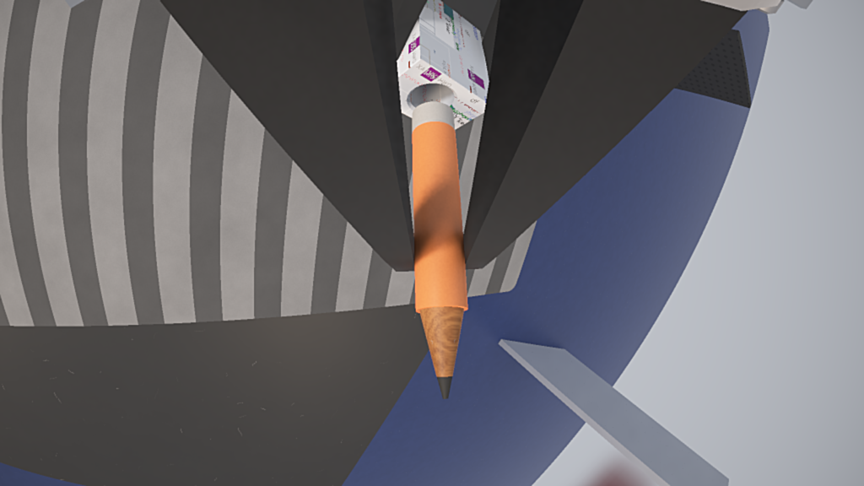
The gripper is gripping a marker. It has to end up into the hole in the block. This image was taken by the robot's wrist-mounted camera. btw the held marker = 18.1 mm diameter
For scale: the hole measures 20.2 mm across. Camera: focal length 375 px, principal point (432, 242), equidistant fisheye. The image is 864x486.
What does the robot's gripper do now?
It's lined up and straight, so push it straight in.
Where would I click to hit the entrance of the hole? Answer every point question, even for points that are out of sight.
(432, 100)
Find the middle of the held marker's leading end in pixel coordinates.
(432, 113)
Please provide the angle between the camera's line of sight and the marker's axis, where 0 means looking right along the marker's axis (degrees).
51 degrees
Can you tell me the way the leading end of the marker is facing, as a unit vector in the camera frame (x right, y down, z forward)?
[-0.04, -0.94, 0.33]
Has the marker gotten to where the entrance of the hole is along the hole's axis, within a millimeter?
no
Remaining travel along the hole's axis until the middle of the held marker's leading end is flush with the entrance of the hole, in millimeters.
8 mm
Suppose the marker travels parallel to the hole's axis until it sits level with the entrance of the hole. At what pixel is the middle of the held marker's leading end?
(432, 99)
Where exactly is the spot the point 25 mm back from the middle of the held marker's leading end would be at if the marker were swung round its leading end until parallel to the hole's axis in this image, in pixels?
(434, 161)
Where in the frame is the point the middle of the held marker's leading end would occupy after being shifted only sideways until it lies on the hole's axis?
(432, 114)
